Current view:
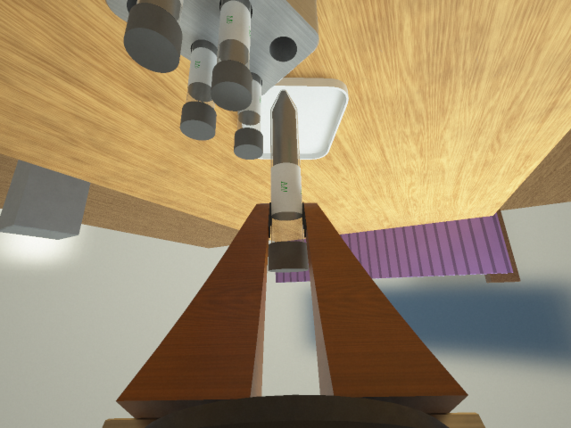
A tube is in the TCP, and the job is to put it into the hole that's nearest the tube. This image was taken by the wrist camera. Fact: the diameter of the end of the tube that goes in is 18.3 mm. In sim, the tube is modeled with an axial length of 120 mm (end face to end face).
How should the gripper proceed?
It's lined up and straight, so push it straight in.
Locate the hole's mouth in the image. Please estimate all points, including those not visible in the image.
[283, 49]
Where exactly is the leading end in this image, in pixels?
[283, 91]
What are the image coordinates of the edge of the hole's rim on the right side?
[297, 49]
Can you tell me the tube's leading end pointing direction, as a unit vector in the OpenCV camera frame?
[-0.03, -0.95, 0.30]
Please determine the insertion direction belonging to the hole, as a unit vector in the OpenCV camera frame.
[-0.02, -0.95, 0.30]
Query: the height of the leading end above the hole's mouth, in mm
37 mm
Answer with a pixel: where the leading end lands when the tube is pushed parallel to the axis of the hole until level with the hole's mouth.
[282, 50]
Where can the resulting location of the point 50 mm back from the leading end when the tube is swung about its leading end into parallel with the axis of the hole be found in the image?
[284, 156]
